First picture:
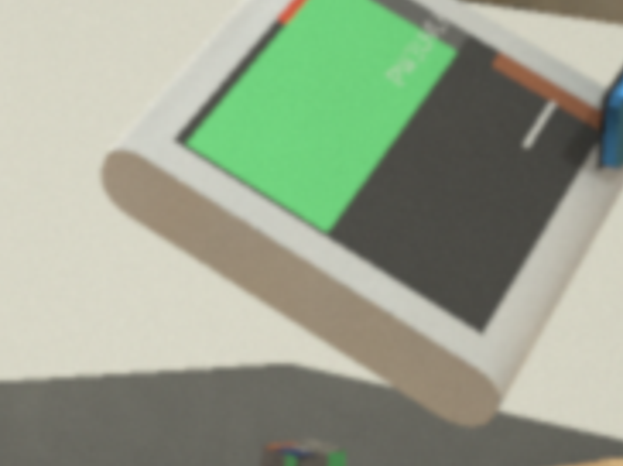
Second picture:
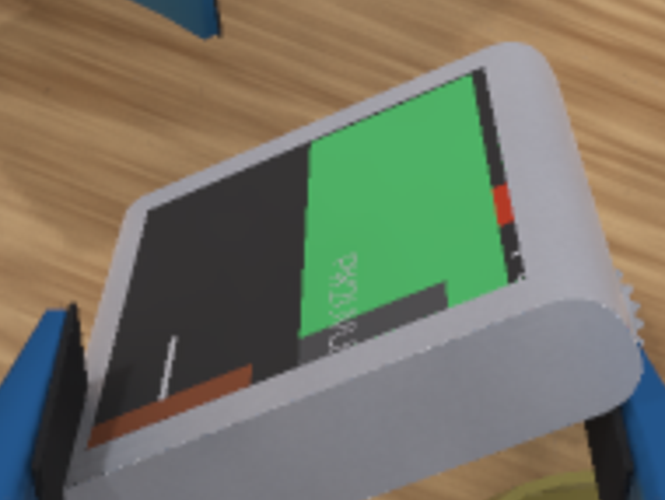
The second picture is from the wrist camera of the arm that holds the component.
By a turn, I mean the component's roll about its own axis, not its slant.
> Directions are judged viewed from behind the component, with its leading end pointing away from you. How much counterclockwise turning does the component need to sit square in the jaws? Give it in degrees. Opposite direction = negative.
-26
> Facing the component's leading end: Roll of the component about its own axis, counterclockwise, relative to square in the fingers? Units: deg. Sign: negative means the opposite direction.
-26
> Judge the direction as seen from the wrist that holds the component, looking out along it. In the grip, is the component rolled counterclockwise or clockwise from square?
counterclockwise
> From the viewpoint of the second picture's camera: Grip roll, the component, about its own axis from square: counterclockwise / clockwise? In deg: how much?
counterclockwise, 26°
